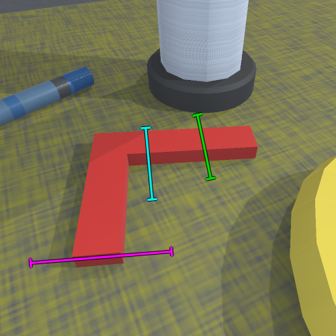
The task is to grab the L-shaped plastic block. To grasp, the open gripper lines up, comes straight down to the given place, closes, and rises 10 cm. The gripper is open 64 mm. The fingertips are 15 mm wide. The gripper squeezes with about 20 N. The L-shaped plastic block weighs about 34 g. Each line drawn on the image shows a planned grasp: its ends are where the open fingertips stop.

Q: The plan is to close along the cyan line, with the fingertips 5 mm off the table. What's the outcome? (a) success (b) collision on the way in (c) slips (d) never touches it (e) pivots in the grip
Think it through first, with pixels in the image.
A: Open fingertips: (145, 127) and (152, 199)
Way in: clear.
The fingers overlap it by 5 mm from their tips.
Width at the pads: 21 mm
Once gripped, the pads press on it head-on.
Weight: about 34 g
Center of mass: (150, 166), 17 mm horizontally from the middle of where it's gripped
The pads can hold that.
Answer: a
